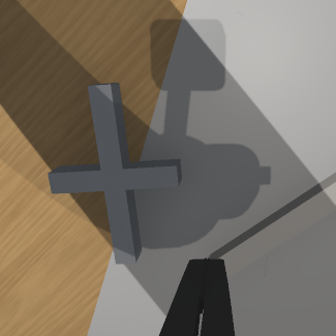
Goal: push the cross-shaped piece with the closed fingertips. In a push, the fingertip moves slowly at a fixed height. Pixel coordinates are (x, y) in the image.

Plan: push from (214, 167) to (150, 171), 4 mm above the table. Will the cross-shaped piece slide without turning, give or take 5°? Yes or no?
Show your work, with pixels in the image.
In the image, it goes mostly left.
The center of mass is at (117, 176).
The push's line passes through the center of mass.
Pushing left, through the center of mass, slides it with almost no turn.
Answer: Yes
